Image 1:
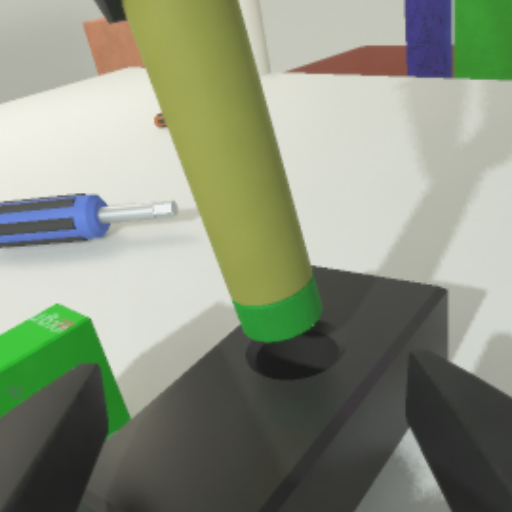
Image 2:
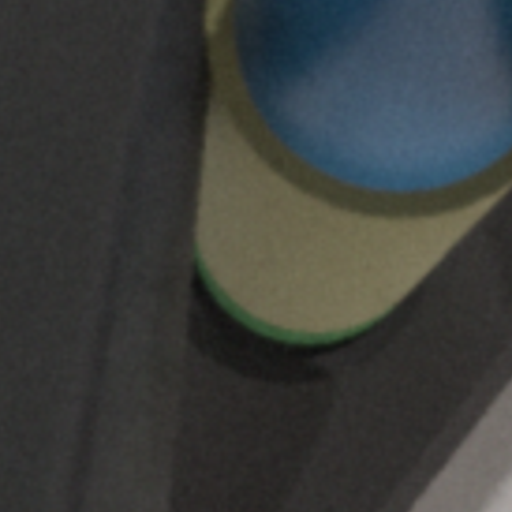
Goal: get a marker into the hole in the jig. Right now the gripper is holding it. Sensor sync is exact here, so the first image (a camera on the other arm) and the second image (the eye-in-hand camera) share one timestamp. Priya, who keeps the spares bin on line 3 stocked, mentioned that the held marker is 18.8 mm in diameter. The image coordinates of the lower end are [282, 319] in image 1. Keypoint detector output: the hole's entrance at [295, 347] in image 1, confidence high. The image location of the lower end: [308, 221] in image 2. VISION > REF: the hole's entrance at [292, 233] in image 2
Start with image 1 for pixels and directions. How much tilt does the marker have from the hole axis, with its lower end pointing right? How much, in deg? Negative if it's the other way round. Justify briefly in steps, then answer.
Lower end at [282, 319]
50 mm back along its center line: [212, 100]
If it were straight, that would be at [240, 92]
The difference has a component of 28.7 px left
At about 5.48 px/mm, that's 28.7 / 5.48 = 5.2 mm
Its top leans asin(5.2 / 50) = 6° that way, so its lower end points right
Answer: 6
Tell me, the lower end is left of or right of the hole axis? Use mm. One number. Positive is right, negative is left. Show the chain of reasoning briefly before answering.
Lower end at [282, 319], hole at [295, 347]
Gap along the axis ≈ 8.2 mm
Pushed straight in, it lands at [288, 348]
Its miss has a component of 7.2 px left
Scale that way ≈ 4.25 px/mm
Offset = 7.2 / 4.25 = 1.7 mm
Answer: -1.7
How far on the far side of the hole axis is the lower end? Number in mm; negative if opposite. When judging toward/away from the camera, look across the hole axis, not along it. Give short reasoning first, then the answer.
Lower end at [282, 319], hole at [295, 347]
Gap along the axis ≈ 8.2 mm
Pushed straight in, it lands at [288, 348]
Its miss has a component of 0.2 px farther from the camera
Scale that way ≈ 2.45 px/mm
Offset = 0.2 / 2.45 = 0.1 mm
Answer: 0.1
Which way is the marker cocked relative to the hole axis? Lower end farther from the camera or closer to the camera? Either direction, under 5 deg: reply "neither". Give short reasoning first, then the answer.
If it were straight, the marker would be seen about 58° from end-on
It's seen about 58° from end-on
Its top leans 58 - 58 = 0°
Answer: neither
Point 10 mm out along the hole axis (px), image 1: [289, 312]
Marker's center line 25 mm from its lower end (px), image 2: [330, 172]
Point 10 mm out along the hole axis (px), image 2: [285, 216]
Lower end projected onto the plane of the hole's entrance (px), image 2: [312, 234]
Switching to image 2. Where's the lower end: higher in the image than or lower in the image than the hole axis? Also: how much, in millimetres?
0.1 mm lower
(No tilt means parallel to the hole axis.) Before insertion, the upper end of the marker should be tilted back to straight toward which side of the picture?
Left
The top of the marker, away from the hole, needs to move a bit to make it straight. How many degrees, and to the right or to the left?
6° to the left
